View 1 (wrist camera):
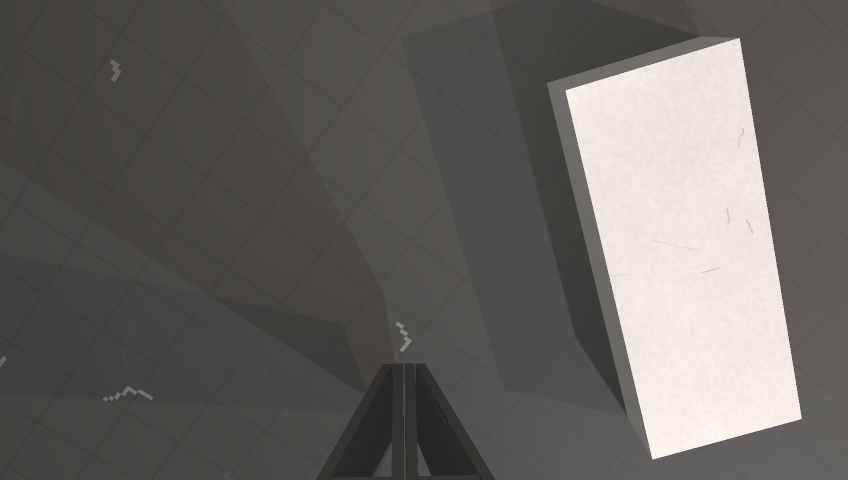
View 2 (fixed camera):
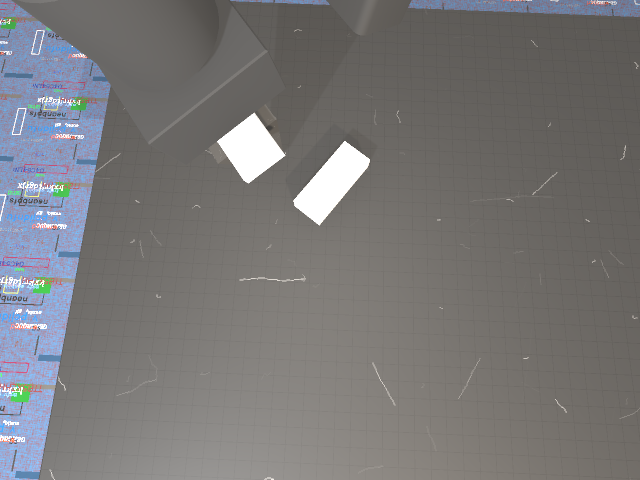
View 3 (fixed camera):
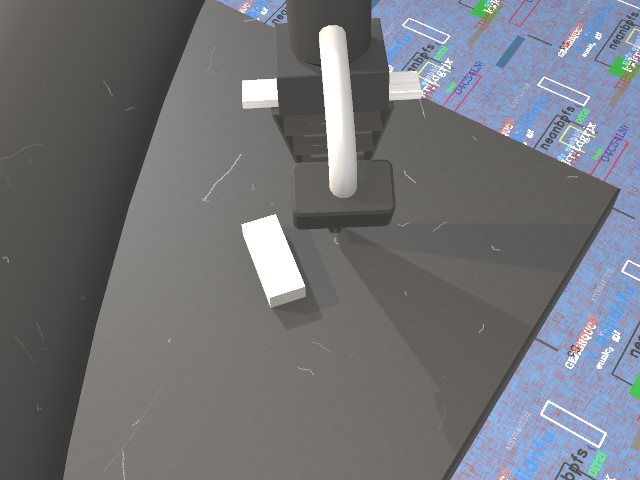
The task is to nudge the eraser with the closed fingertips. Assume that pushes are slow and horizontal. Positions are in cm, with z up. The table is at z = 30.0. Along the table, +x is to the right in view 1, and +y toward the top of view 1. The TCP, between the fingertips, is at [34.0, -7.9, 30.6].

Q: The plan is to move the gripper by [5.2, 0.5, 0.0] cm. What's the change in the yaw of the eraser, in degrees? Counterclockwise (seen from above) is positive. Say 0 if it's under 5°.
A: 36

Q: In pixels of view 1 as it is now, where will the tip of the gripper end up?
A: [732, 367]

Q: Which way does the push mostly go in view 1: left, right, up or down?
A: right

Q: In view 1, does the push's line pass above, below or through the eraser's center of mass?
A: Below it

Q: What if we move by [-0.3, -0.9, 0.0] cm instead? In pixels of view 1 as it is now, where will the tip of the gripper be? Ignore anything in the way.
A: [385, 450]
